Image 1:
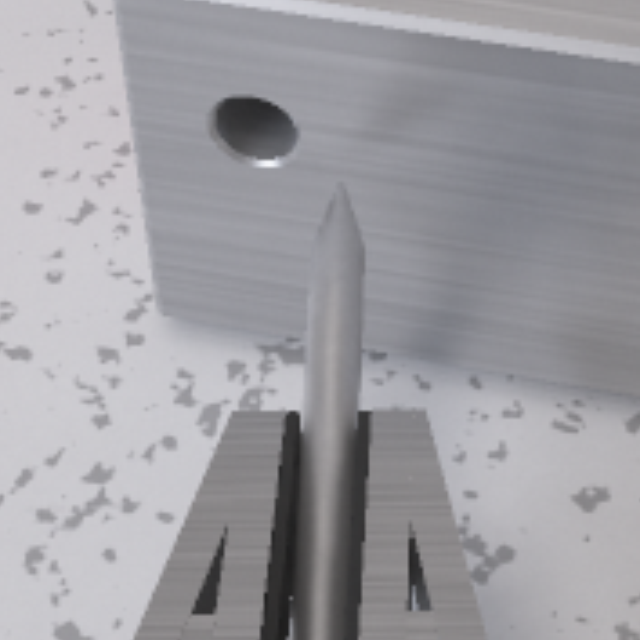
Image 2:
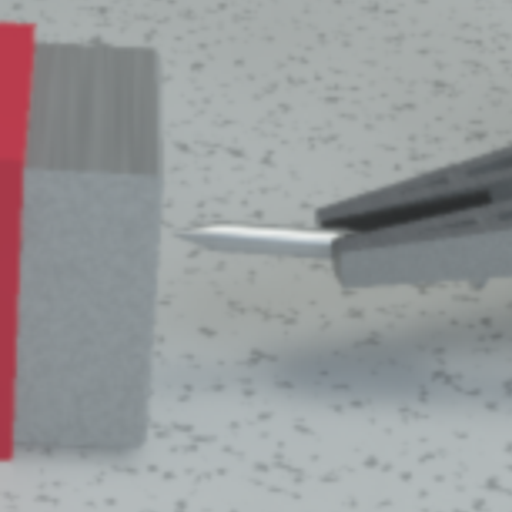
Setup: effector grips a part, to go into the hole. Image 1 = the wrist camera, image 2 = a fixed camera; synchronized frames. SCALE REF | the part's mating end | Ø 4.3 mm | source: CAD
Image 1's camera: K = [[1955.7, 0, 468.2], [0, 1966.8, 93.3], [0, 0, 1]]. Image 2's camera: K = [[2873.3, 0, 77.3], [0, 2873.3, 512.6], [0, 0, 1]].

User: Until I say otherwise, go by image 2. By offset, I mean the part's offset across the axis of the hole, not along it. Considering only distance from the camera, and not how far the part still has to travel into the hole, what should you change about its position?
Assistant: Move it closer to the camera

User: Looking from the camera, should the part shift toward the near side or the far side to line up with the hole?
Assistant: Near side

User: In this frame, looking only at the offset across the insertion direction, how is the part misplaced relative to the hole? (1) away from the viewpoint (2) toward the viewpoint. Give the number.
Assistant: 1

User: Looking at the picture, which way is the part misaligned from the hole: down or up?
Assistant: Up

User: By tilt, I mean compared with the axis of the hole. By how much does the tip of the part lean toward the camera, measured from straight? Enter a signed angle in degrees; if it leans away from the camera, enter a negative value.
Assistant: 13.7°
